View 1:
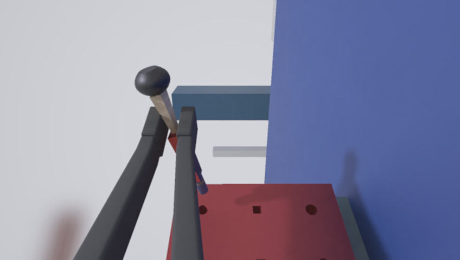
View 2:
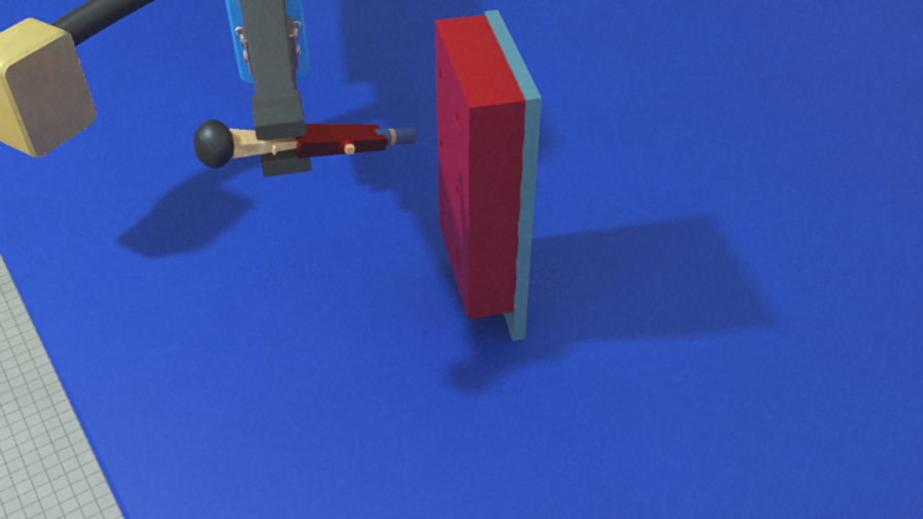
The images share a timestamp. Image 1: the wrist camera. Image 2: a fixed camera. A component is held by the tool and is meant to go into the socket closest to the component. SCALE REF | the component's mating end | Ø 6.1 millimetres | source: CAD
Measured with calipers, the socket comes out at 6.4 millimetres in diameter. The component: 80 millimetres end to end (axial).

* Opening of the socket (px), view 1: [202, 209]
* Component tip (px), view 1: [203, 190]
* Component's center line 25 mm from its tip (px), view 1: [189, 160]
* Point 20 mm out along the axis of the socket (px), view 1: [200, 194]
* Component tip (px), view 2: [412, 136]
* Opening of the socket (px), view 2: [457, 120]
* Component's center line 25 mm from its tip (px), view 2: [350, 138]
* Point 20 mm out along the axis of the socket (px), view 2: [405, 127]
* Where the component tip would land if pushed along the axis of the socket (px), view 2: [459, 129]
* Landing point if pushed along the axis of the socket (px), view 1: [205, 204]
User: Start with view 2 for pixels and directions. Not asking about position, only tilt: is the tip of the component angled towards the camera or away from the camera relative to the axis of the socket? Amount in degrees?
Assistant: 19° away
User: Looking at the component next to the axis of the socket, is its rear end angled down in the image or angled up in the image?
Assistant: Up
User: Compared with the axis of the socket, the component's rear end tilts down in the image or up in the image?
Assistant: Up
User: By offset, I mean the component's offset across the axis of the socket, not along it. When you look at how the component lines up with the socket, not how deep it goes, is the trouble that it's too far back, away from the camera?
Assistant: No
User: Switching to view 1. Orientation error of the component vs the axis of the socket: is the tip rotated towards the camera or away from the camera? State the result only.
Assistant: Towards
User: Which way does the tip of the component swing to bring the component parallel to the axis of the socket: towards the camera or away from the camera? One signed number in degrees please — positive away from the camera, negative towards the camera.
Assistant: +16
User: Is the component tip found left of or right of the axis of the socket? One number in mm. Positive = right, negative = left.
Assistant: +2.5
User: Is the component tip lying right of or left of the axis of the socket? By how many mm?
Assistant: 2.5 mm right
